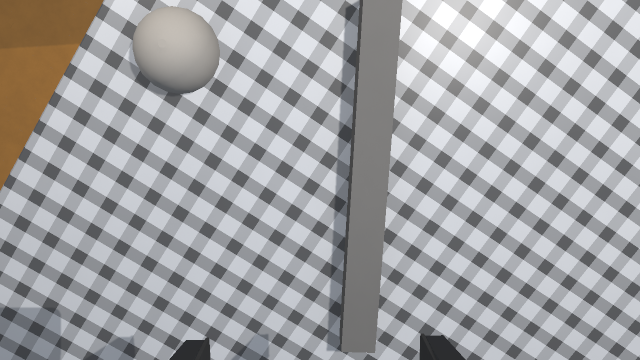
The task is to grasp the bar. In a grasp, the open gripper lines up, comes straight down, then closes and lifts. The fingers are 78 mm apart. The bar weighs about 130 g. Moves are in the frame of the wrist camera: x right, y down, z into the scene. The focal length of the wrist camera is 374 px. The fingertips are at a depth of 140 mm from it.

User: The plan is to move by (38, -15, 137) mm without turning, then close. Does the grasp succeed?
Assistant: Yes

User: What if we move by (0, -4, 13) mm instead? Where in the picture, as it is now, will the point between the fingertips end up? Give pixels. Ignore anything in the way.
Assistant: (315, 329)
